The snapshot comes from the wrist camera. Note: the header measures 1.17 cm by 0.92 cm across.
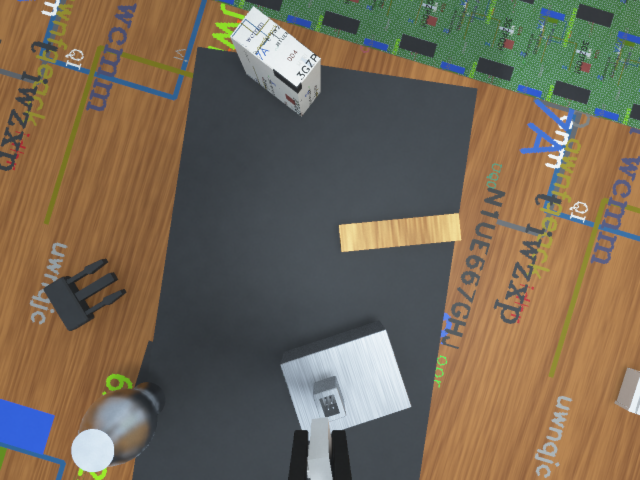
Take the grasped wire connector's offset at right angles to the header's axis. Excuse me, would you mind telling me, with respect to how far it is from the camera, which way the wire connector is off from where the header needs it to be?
Too near the camera
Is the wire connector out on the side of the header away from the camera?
No
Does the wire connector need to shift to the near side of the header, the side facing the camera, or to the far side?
far
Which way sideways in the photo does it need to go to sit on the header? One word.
right
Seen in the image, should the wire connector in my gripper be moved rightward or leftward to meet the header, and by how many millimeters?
Rightward, 4.9 mm
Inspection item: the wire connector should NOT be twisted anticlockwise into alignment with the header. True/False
False
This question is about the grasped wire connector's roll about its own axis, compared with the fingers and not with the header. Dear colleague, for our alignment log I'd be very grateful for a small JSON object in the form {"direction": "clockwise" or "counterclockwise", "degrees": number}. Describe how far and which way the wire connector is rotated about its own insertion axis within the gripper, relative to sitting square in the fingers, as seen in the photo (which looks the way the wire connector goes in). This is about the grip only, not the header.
{"direction": "counterclockwise", "degrees": 9}
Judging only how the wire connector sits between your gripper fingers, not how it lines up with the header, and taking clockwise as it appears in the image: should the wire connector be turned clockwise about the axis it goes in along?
Yes
